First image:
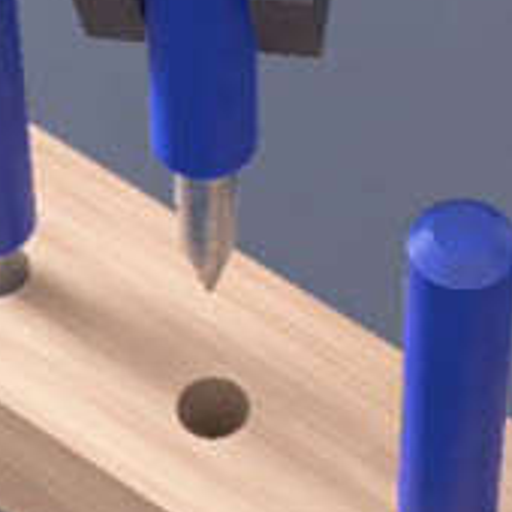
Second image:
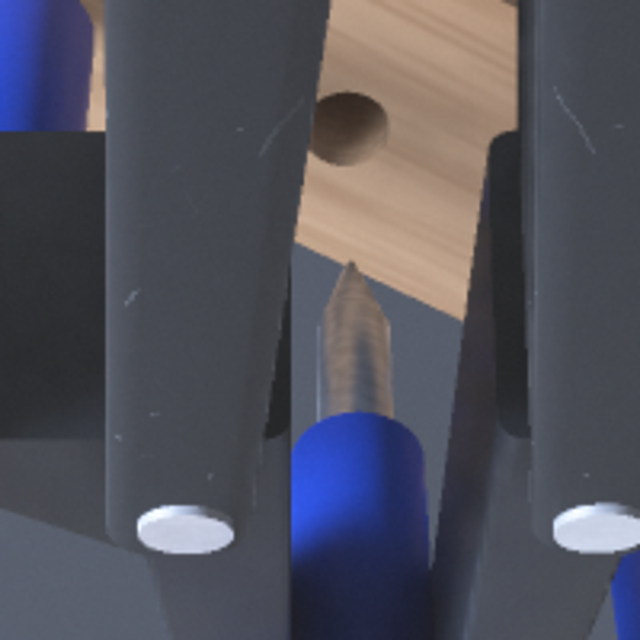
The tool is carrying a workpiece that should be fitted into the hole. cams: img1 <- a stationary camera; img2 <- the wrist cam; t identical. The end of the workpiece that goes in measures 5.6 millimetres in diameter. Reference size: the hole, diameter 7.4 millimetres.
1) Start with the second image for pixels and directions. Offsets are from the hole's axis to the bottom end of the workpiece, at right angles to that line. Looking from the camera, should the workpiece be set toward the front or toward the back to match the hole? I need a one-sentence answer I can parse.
It should be set toward the back.
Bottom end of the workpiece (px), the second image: x=351, y=265
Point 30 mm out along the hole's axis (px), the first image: x=206, y=228
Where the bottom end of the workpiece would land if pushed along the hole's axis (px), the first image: x=213, y=402
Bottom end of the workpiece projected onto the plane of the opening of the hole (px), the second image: x=346, y=123
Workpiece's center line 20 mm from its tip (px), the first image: x=205, y=160
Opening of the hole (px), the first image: x=212, y=408
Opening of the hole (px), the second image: x=346, y=129
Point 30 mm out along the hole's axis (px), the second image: x=353, y=356
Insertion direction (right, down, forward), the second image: [0.00, -0.71, 0.71]
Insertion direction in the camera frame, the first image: [-0.03, 0.67, 0.74]
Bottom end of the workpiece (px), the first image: x=210, y=288

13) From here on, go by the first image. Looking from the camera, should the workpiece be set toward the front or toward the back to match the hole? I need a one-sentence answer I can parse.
It should be set toward the front.

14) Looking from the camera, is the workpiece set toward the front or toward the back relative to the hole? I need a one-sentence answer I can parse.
It is set toward the back.
